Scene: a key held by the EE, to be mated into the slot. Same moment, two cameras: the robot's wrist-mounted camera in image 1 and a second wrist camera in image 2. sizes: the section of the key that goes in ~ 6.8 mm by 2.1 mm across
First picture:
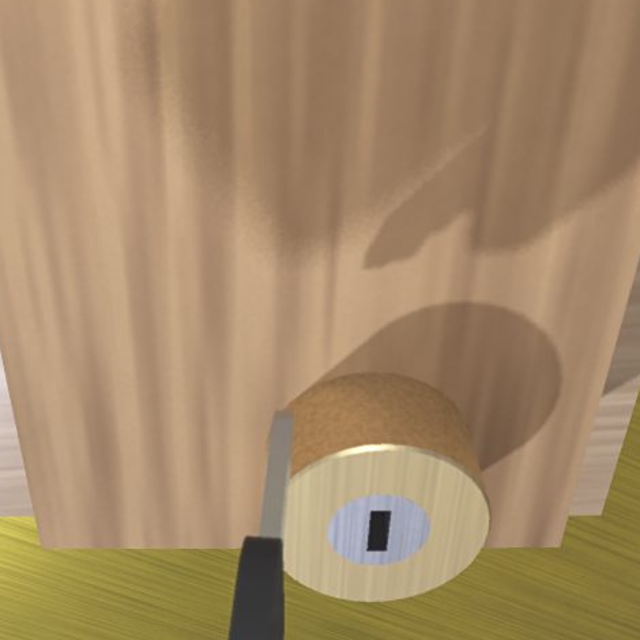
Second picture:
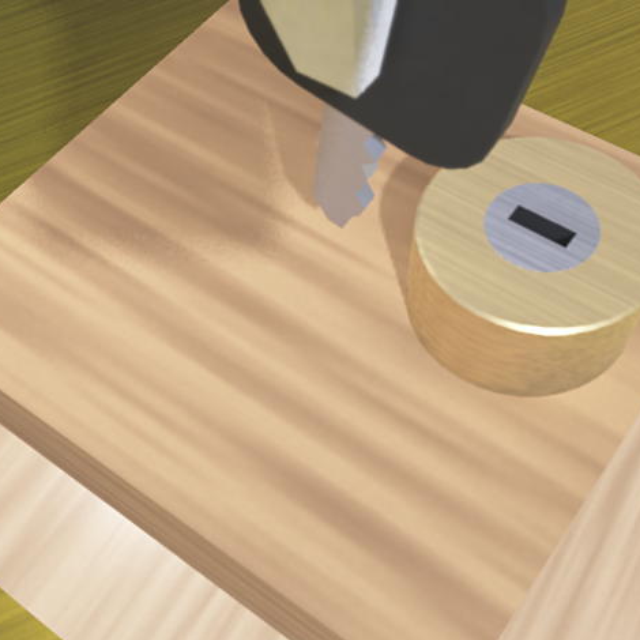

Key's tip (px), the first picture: (284, 416)
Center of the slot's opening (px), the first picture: (378, 530)
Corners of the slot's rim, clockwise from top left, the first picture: (370, 510), (391, 510), (386, 550), (366, 550)
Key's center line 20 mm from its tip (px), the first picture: (267, 583)
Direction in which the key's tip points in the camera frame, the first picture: [0.09, -0.68, 0.73]
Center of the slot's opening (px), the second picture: (541, 226)
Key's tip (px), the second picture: (340, 217)
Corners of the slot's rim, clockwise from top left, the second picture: (518, 204), (577, 233), (565, 248), (506, 219)
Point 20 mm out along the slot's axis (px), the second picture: (589, 81)
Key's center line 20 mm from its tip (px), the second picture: (361, 105)
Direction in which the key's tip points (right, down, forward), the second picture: [-0.04, 0.29, 0.96]
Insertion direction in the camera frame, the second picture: [0.05, 0.47, 0.88]
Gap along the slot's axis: 0 mm
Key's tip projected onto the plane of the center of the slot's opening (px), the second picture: (340, 220)
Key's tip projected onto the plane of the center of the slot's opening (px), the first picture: (284, 413)
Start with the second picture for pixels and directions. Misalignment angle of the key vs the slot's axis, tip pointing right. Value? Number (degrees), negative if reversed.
-7.2
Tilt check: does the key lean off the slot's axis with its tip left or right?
Left
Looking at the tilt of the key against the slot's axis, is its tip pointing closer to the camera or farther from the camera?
Farther
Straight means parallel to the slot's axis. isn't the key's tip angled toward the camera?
no
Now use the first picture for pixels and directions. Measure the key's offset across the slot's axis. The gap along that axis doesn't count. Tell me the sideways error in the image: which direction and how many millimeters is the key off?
Left, 10 mm
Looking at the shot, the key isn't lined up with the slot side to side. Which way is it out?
Left
